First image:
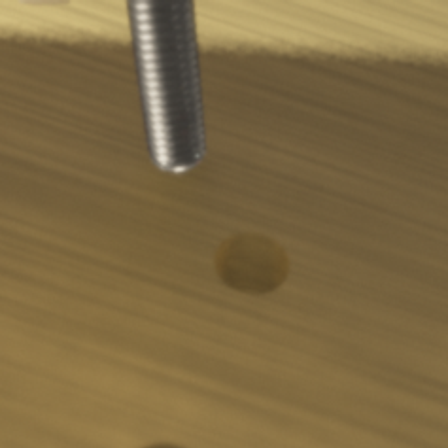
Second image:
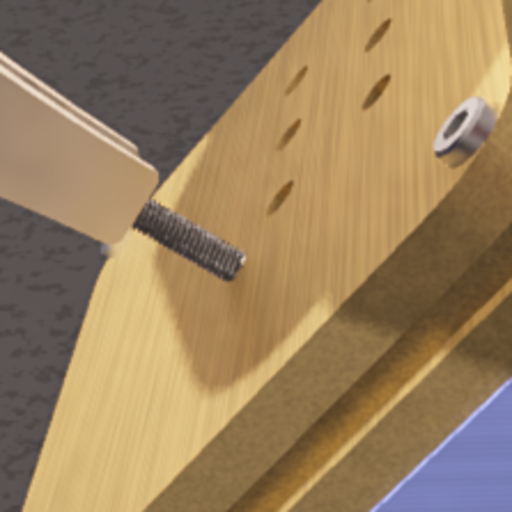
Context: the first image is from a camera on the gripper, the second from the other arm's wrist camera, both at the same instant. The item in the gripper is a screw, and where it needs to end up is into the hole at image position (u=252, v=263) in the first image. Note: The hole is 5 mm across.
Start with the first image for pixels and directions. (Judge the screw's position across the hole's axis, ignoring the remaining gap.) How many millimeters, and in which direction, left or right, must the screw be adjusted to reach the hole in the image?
5.5 mm, right
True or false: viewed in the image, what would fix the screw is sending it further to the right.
True
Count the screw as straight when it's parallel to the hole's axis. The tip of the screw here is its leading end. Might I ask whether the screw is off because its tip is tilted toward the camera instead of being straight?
Yes
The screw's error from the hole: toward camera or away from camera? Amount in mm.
Away from camera, 8.2 mm.
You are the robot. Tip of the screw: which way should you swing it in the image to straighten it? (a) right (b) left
b
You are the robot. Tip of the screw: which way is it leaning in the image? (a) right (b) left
a
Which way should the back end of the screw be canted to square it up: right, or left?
It should be canted right.
